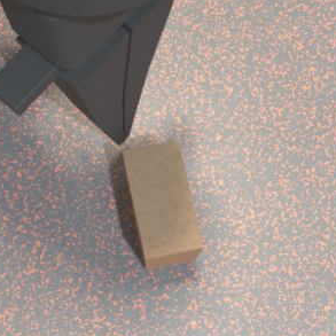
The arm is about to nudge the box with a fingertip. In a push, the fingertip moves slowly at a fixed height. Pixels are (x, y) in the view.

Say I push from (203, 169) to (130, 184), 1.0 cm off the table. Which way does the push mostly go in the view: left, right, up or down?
left

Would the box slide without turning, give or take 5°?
No
